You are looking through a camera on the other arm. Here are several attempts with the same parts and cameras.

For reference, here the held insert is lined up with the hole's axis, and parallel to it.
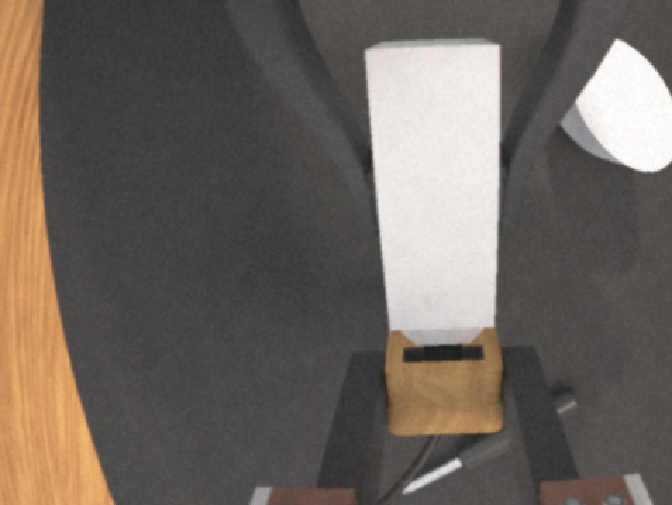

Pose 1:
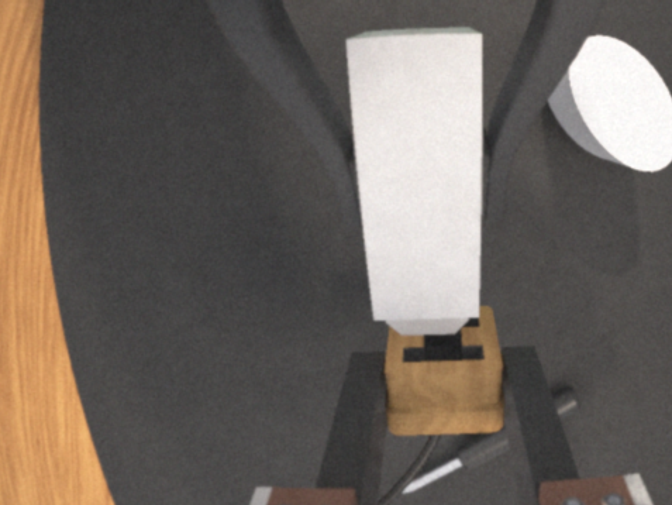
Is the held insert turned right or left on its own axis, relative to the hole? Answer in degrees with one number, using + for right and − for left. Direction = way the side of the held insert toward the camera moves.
0
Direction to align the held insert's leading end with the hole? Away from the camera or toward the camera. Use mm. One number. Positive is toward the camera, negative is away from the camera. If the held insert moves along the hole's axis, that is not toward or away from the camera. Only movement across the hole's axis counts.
1.3
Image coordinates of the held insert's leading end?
(428, 319)
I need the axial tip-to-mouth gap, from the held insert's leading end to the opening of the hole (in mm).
5.7

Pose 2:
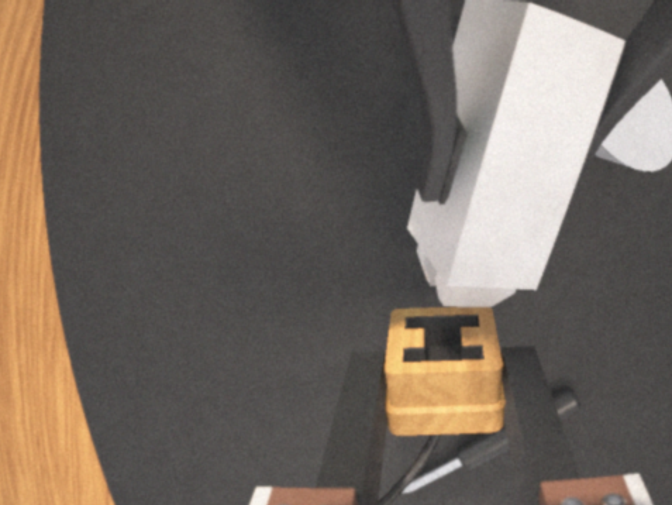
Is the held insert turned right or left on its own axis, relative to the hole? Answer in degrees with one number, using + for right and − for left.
19
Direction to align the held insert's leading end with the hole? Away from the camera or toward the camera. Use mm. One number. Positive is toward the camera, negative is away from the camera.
4.4
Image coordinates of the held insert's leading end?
(458, 292)
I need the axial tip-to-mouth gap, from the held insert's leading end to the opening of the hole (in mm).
12.5

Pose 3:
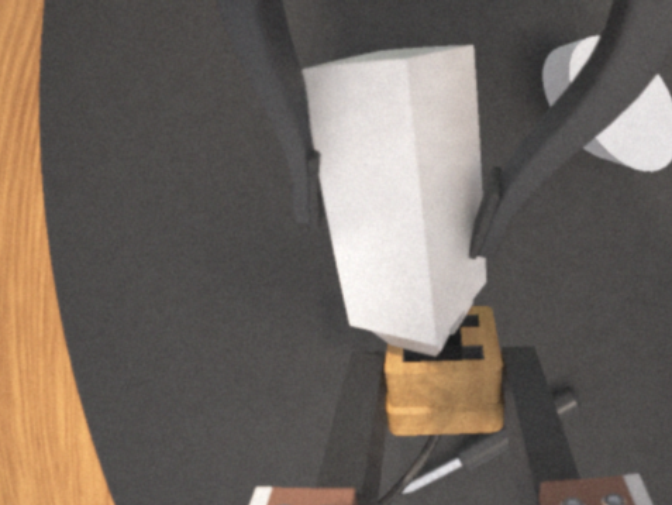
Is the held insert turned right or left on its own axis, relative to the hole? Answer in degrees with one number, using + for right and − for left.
-27
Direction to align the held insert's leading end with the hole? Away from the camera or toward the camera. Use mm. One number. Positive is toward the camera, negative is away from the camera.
-0.1
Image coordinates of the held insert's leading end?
(425, 336)
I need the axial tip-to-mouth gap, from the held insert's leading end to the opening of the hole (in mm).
0.7

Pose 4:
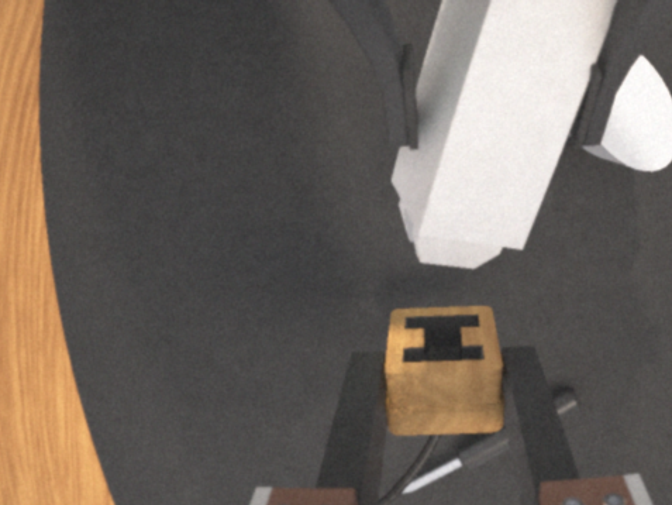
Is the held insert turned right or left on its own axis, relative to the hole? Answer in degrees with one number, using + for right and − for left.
15
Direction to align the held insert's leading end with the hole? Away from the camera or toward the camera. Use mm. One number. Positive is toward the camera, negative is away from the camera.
0.0
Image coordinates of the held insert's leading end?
(440, 251)
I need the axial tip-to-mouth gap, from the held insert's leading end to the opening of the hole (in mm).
28.0
